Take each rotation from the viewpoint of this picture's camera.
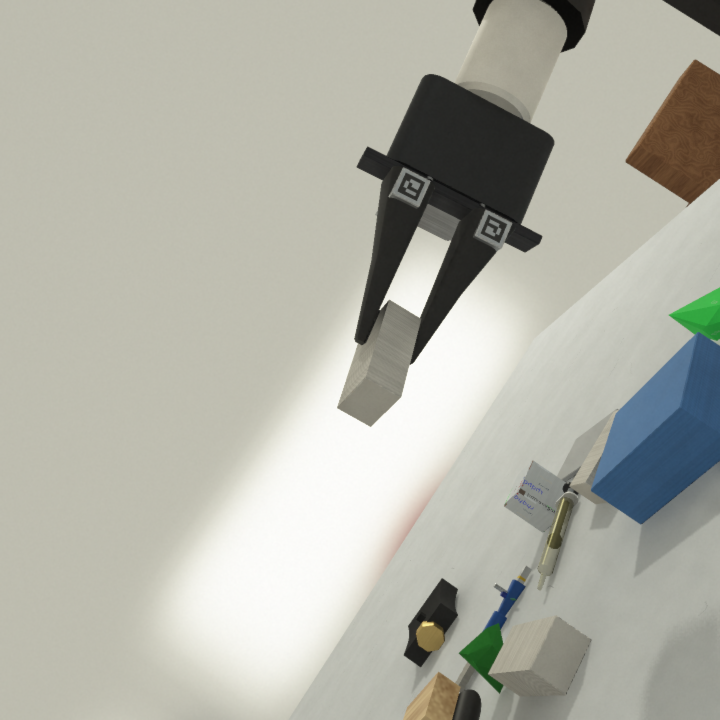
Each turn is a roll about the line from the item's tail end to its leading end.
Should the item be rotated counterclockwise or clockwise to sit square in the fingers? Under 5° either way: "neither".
counterclockwise
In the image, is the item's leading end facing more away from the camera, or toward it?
toward
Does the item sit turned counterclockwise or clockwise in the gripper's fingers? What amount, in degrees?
clockwise, 7°
